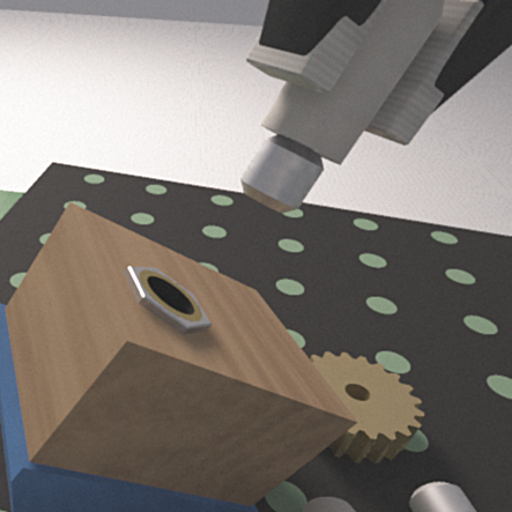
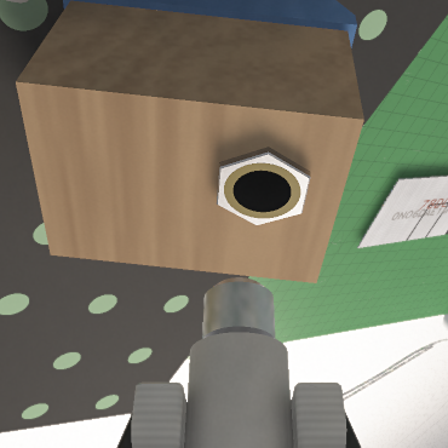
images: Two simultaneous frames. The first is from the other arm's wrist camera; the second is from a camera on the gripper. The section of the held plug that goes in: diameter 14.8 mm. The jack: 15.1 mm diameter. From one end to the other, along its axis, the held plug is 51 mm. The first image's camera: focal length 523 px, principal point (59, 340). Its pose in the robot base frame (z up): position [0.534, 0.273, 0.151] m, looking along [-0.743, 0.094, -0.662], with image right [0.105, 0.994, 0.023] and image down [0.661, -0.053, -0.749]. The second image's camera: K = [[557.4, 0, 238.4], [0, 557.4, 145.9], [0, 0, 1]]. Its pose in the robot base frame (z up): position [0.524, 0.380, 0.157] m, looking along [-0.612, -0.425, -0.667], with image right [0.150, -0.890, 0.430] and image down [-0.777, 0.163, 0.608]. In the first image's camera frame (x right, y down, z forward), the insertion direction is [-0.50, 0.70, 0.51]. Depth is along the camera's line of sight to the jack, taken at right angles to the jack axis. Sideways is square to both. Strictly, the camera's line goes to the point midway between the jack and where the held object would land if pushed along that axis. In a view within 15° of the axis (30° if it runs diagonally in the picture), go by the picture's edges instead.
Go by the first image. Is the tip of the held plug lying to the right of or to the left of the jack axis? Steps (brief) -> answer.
Tip at (263, 202), jack at (170, 295)
Gap along the axis ≈ 30.6 mm
Pushed straight in, it lands at (182, 299)
Its miss has a component of 11.6 px to the right
Scale that way ≈ 3.85 px/mm
Offset = 11.6 / 3.85 = 3.0 mm
=> right
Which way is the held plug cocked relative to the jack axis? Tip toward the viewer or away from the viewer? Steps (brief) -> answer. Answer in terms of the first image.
Tip at (263, 202)
30 mm back along its center line: (346, 70)
If it were straight, that would be at (365, 79)
The difference has a component of 1.0 px away from the viewer
At about 0.64 px/mm, that's 1.0 / 0.64 = 1.6 mm
Its tail end leans asin(1.6 / 30) = 3° that way, so its tip points toward the viewer
=> toward
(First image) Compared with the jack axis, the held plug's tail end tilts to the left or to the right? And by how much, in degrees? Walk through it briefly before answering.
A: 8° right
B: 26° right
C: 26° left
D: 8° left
Tip at (263, 202)
30 mm back along its center line: (346, 70)
If it were straight, that would be at (365, 79)
The difference has a component of 20.2 px to the left
At about 4.89 px/mm, that's 20.2 / 4.89 = 4.1 mm
Its tail end leans asin(4.1 / 30) = 8° that way, so its tip points to the right
=> D
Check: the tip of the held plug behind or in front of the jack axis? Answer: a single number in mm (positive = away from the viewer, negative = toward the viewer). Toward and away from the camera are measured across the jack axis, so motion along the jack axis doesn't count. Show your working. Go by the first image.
The first image: tip at (263, 202), jack at (170, 295)
The second image: tip at (238, 289), jack at (262, 191)
Let g be the gap along the axis, d the offset away from the first image's camera, and s the offset to the right in the first image
s ≈ 3.0 mm
In the first image it looks 29.8 mm out along the axis: 0.94 g + 0.33 d = 29.8
In the second image it looks -4.1 mm across the axis (right is positive): -0.7 d - 0.72 s = -4.1
Solving: g = 30.7 mm, d = 2.8 mm
=> +2.8
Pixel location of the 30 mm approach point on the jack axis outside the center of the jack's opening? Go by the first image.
(250, 197)
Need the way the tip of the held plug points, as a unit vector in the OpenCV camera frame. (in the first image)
[-0.41, 0.80, 0.44]
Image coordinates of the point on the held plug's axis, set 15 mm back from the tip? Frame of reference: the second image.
(238, 358)
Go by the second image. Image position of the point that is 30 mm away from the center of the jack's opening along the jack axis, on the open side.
(257, 288)
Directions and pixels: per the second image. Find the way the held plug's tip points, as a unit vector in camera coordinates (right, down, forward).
[0.00, -0.74, 0.68]
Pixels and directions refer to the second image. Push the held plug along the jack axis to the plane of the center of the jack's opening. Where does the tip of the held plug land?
(246, 190)
